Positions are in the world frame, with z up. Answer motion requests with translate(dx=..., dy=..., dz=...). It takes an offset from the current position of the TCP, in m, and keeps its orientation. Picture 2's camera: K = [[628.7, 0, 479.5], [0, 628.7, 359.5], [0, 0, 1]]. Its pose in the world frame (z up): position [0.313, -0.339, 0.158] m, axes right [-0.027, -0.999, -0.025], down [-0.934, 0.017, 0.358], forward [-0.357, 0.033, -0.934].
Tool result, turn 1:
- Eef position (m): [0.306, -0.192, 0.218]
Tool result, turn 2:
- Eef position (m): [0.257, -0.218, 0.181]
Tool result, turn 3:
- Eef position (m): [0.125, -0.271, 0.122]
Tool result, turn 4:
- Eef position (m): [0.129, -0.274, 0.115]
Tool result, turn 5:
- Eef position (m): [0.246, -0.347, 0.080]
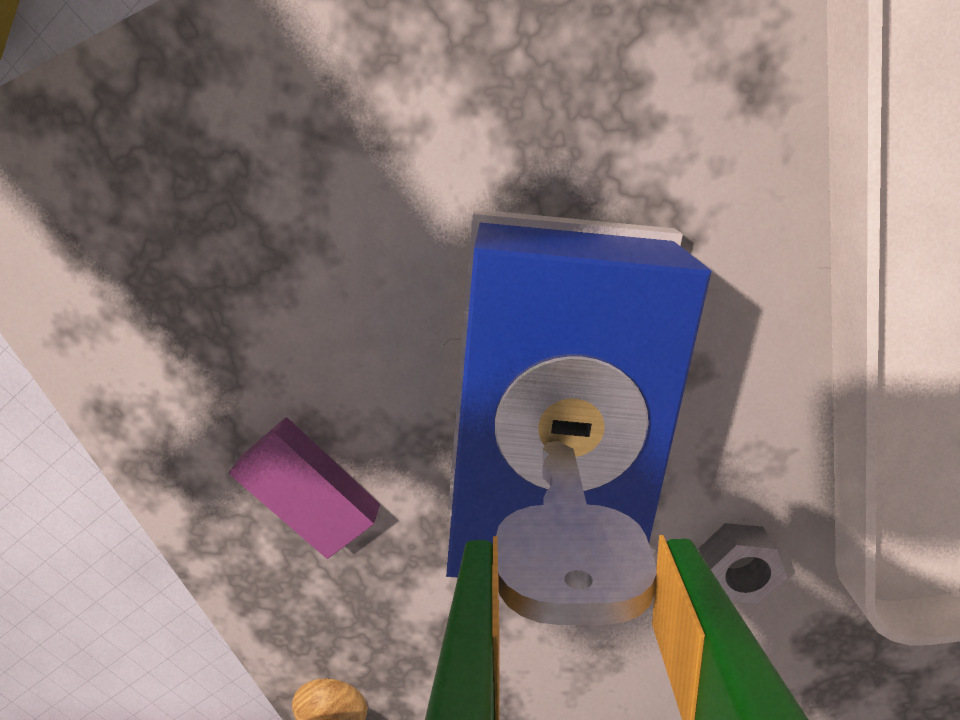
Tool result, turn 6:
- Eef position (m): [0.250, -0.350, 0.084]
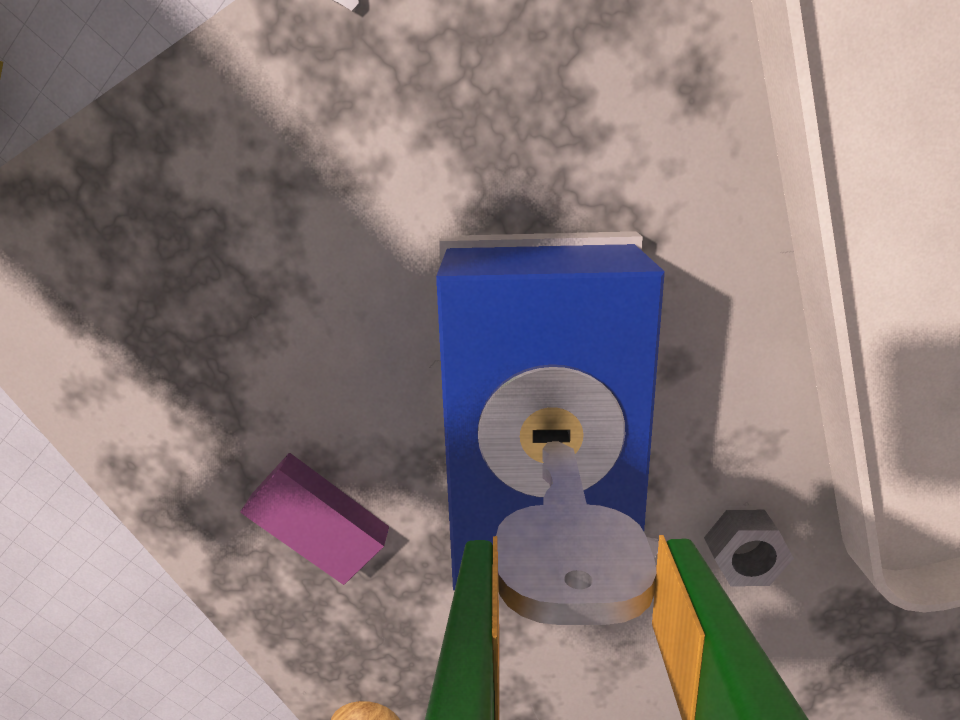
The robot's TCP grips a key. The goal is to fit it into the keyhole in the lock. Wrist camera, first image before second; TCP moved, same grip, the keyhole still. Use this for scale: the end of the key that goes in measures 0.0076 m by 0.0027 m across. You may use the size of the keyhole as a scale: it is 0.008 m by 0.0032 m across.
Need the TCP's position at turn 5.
[0.246, -0.347, 0.080]
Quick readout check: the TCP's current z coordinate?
0.084 m
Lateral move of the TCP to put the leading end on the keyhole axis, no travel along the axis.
translate(dx=0.000, dy=0.000, dz=0.000)
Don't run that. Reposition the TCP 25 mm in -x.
translate(dx=-0.025, dy=0.000, dz=0.000)
